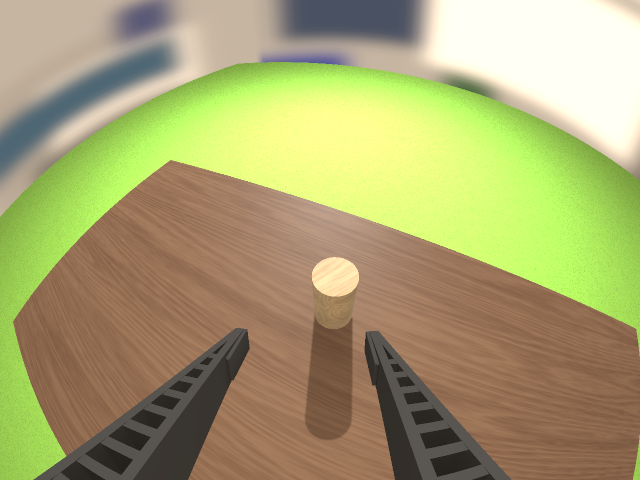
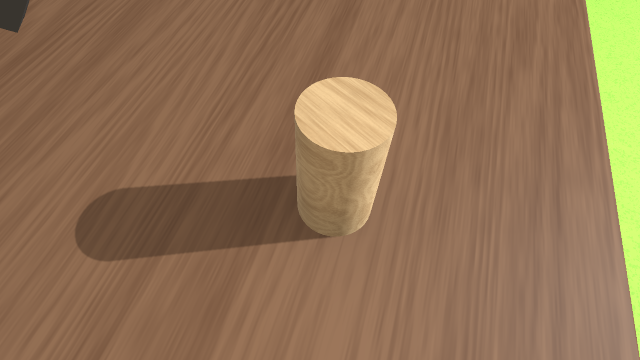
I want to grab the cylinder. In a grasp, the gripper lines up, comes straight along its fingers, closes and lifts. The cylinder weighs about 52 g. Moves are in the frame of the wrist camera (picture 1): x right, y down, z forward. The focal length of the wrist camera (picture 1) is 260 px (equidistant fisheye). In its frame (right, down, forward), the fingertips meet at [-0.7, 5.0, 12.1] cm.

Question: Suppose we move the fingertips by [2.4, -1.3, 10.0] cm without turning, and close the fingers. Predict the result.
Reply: It's held firmly, and lifts cleanly.
